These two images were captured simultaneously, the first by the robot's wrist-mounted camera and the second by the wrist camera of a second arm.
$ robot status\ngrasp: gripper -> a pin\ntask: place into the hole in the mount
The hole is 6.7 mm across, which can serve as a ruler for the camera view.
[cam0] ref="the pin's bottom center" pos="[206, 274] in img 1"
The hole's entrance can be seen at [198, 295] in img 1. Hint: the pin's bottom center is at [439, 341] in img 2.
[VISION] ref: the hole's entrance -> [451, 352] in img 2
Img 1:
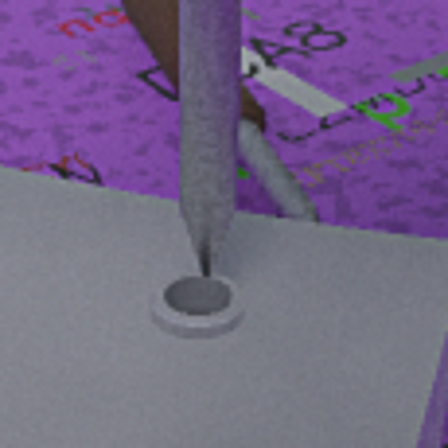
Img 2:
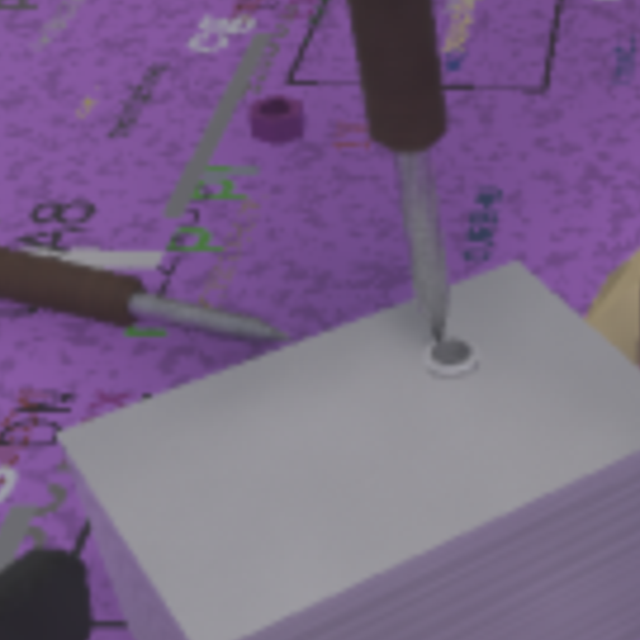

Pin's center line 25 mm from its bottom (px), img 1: [210, 57]
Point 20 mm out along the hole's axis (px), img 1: [202, 124]
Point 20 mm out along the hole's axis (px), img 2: [439, 249]
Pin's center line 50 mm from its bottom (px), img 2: [398, 58]
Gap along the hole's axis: 0.2 mm
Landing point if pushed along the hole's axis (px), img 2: [439, 342]
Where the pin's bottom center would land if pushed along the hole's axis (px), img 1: [206, 275]
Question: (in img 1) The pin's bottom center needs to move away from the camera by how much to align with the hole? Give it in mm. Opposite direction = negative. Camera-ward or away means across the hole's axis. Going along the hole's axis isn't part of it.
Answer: -3.4
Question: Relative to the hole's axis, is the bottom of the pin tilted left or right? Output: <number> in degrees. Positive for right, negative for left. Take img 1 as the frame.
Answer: 1
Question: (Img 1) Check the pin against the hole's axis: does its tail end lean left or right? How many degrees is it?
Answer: Left, 1°
